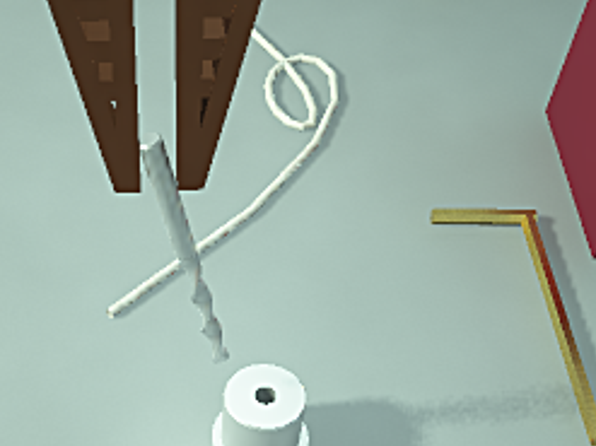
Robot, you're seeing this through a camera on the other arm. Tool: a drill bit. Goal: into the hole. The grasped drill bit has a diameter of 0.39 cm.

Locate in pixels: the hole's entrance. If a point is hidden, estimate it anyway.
(265, 395)
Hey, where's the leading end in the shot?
(220, 359)
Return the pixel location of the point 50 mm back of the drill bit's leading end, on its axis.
(158, 168)
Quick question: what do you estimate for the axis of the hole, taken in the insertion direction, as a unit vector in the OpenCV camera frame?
[-0.03, 0.56, 0.83]
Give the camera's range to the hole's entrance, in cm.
19.1 cm
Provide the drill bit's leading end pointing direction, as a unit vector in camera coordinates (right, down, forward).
[0.20, 0.52, 0.83]
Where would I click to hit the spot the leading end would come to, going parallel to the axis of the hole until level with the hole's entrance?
(219, 388)
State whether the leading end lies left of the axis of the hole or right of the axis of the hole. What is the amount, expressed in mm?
Left, 9.9 mm
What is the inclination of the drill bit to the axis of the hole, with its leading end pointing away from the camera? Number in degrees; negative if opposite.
4
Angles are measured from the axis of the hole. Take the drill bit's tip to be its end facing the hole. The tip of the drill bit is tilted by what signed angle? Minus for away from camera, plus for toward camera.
-4°
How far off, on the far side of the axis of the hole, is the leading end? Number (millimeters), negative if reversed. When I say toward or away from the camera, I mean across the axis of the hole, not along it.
0.8
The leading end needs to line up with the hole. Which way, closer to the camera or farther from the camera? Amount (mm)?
Closer, 0.8 mm
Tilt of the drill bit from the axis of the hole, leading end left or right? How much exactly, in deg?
Right, 13°
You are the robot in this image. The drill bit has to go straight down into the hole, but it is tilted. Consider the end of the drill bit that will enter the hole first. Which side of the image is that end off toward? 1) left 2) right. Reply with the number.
2
